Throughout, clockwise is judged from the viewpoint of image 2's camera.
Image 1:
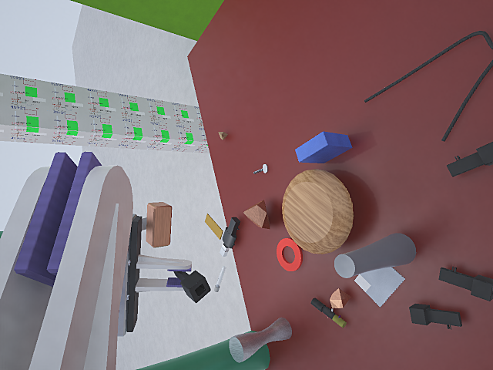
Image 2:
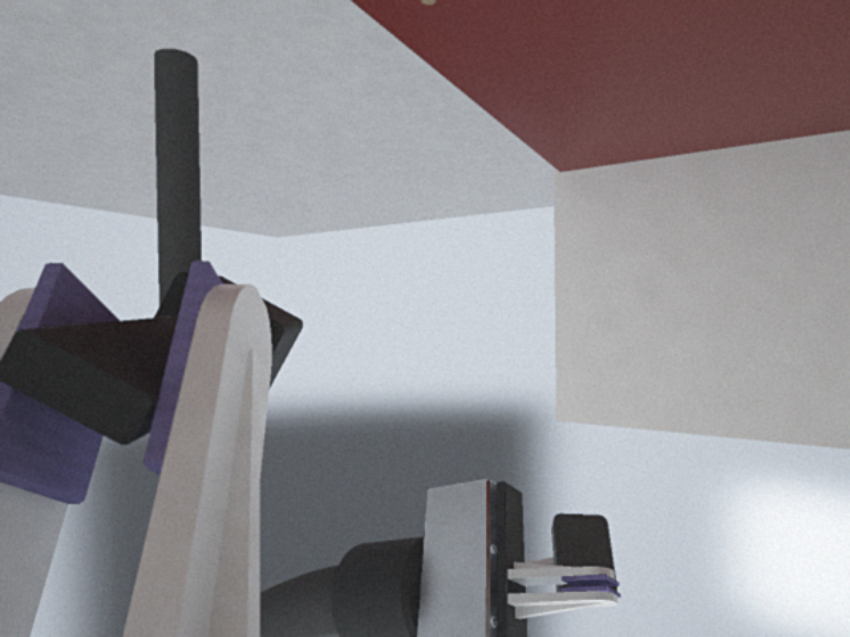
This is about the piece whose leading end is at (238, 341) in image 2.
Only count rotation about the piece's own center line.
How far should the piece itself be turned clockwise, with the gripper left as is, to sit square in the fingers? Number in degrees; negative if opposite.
-30
